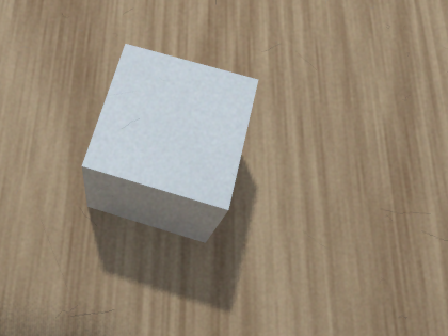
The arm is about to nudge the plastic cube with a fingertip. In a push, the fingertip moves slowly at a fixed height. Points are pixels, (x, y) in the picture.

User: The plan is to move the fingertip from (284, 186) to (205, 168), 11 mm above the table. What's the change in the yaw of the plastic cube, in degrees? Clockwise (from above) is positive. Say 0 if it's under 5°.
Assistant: 0
